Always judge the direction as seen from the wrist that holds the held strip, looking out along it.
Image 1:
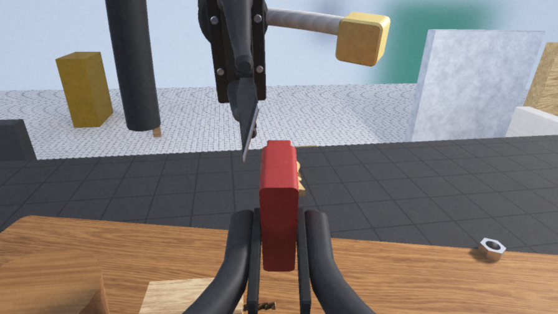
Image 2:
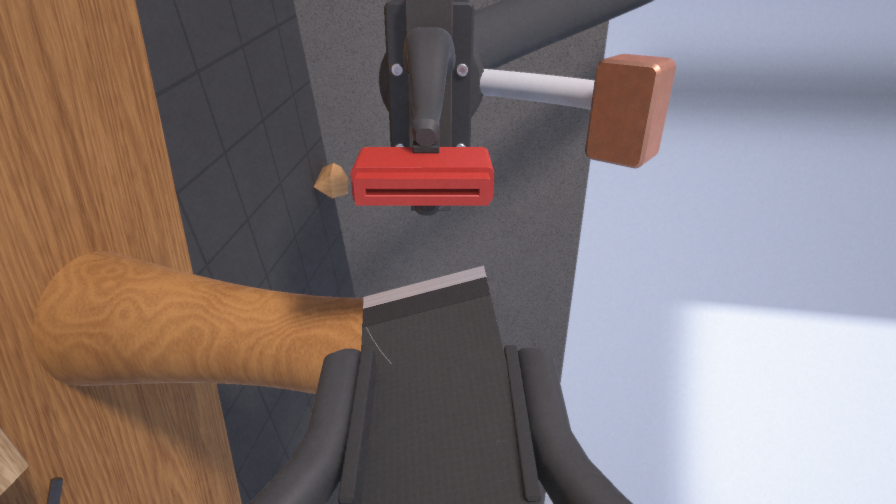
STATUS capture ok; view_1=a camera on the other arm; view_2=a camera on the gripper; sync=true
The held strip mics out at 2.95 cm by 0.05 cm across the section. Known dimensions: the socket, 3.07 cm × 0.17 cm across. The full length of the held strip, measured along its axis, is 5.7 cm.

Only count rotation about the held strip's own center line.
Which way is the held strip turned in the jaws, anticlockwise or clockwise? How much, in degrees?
Anticlockwise, 15°
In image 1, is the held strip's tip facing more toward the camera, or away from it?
Toward
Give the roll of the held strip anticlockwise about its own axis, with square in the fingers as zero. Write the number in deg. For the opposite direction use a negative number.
15
